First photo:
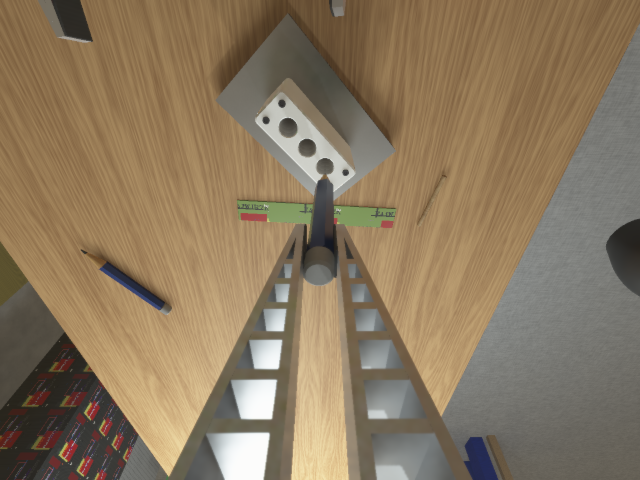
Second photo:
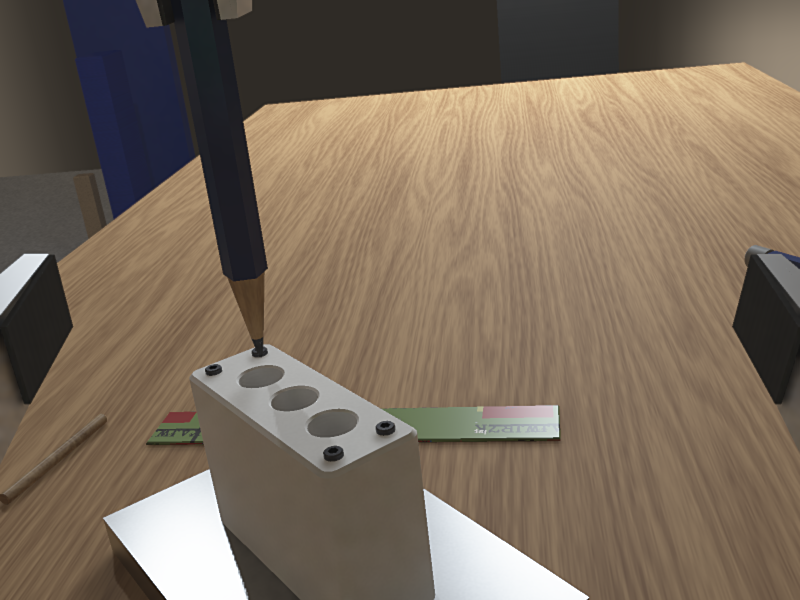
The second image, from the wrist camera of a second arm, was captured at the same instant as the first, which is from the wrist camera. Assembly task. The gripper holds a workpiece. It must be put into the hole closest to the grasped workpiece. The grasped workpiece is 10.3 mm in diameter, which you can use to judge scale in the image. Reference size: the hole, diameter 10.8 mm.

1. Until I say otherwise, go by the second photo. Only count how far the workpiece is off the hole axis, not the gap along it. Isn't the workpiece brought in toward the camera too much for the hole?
No

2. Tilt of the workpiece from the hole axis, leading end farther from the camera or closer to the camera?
Farther

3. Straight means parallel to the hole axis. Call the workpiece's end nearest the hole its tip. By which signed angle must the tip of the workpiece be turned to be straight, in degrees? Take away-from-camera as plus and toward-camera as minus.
-6°
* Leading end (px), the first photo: [325, 173]
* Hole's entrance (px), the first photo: [325, 166]
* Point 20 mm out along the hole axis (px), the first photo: [325, 180]
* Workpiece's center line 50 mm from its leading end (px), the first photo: [322, 207]
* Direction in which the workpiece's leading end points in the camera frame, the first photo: [0.03, -0.50, 0.87]
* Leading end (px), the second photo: [260, 356]
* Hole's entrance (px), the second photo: [260, 376]
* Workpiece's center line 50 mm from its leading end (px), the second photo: [225, 160]
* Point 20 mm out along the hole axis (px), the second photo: [246, 300]
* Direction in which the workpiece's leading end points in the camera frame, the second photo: [0.08, 0.88, 0.47]
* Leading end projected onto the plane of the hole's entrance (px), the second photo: [263, 370]
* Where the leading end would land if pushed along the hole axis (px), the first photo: [325, 171]
